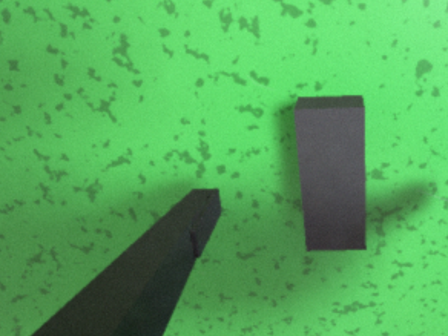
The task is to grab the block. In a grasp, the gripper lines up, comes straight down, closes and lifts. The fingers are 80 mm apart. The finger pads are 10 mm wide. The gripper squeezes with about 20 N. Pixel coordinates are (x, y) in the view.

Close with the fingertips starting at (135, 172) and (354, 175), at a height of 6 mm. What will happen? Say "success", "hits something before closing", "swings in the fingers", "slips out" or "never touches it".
hits something before closing
